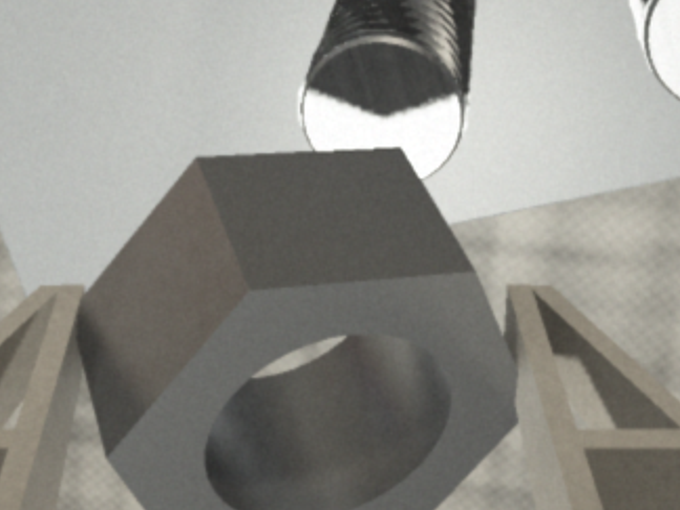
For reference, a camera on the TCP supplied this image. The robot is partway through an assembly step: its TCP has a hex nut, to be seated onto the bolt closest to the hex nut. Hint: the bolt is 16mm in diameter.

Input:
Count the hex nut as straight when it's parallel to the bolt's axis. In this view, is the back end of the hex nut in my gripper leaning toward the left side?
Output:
No
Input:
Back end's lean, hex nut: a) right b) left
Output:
a
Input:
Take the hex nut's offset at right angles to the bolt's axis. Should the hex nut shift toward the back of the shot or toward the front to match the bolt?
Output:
Toward the front
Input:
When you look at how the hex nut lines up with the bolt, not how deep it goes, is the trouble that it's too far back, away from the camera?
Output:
Yes
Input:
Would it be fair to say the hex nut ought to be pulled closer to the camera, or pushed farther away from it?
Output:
pulled
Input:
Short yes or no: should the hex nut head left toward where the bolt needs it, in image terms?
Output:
No
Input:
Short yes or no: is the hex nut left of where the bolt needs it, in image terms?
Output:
Yes
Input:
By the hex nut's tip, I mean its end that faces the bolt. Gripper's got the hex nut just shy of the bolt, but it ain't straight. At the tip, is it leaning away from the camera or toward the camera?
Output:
Toward
